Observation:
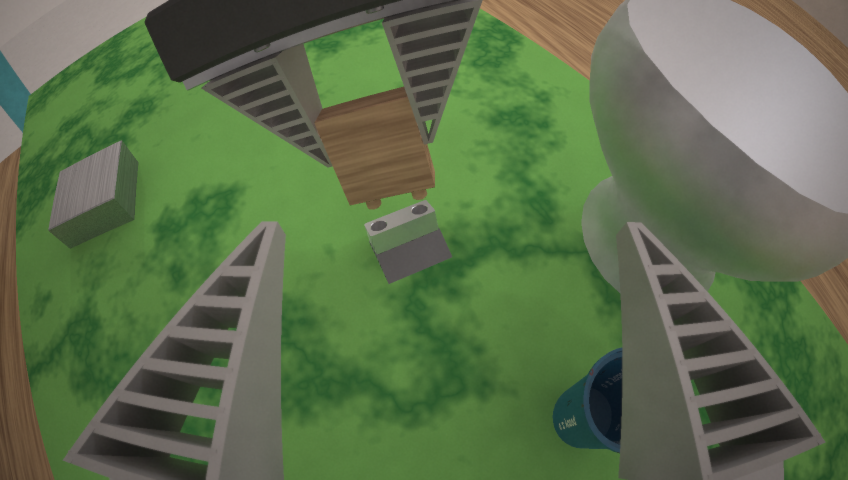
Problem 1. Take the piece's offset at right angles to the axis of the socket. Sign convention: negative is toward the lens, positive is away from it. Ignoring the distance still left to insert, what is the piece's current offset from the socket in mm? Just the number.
-5

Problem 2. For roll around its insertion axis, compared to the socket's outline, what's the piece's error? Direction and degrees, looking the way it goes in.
Clockwise 24°

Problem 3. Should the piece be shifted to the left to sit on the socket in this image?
Yes

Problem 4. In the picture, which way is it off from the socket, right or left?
right

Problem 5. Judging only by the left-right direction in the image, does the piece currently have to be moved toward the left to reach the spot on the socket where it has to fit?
Yes

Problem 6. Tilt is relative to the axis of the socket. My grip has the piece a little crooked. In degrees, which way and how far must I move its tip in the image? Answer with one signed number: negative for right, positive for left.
4°

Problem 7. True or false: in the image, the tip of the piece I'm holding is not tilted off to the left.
True
